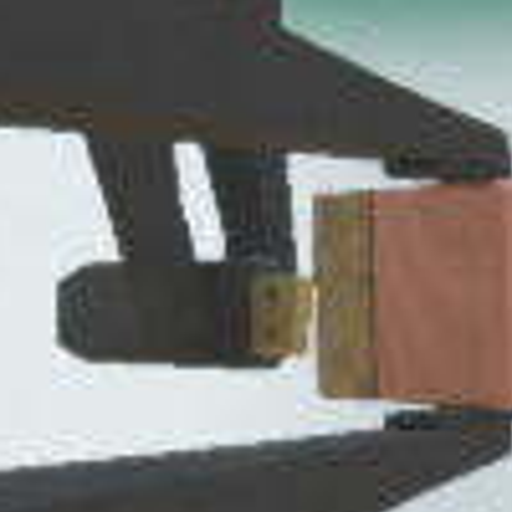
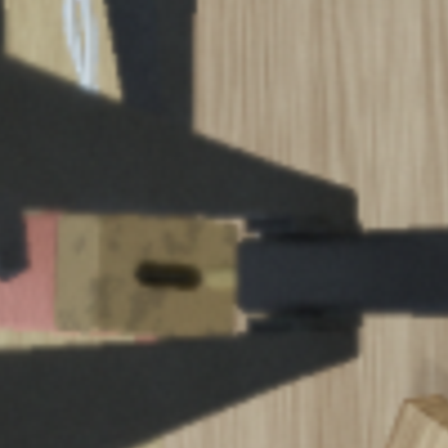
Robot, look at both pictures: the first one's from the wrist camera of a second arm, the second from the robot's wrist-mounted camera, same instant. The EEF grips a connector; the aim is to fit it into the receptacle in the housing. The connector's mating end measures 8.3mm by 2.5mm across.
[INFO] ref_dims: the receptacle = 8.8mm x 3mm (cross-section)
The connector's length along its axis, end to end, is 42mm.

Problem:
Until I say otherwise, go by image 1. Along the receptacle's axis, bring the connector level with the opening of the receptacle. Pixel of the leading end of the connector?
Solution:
(365, 315)
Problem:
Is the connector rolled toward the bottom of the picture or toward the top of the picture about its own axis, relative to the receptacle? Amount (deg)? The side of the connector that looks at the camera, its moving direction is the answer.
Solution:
4 degrees up
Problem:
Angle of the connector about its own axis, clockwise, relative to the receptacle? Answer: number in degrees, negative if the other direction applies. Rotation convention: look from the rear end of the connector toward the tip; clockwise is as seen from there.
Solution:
-4
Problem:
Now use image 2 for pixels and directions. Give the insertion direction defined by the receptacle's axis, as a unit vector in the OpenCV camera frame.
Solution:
[-0.64, -0.01, 0.77]
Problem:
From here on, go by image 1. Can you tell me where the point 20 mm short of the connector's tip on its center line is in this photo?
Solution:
(184, 314)
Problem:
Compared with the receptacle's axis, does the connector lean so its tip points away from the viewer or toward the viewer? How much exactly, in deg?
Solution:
0 degrees
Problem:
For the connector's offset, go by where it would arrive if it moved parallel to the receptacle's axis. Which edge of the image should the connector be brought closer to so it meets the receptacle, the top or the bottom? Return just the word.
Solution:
top
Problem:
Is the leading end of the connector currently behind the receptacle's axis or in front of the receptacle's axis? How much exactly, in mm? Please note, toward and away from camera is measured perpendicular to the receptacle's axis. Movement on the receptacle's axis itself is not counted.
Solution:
0.2 mm behind
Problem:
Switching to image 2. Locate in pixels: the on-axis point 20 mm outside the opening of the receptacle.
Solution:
(284, 272)
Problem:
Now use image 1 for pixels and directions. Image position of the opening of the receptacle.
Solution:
(364, 293)
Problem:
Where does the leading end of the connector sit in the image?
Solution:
(303, 315)
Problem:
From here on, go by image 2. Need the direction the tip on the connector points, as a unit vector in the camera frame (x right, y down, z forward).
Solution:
[-0.64, -0.01, 0.77]
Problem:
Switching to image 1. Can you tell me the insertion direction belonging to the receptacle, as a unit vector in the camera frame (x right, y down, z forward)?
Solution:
[0.71, 0.00, -0.71]
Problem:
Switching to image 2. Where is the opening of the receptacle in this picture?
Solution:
(168, 275)
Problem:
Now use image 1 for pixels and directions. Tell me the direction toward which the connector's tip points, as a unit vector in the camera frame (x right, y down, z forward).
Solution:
[0.71, 0.00, -0.71]
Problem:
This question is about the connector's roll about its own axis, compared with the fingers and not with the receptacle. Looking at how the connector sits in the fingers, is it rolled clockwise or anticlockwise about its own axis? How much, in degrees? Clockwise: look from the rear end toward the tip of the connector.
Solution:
1 degree clockwise
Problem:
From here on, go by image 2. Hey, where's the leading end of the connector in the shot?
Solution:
(235, 276)
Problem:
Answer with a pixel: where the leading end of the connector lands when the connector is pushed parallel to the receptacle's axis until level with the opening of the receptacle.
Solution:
(184, 277)
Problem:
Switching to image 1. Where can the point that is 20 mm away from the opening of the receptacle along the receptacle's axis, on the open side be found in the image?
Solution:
(235, 294)
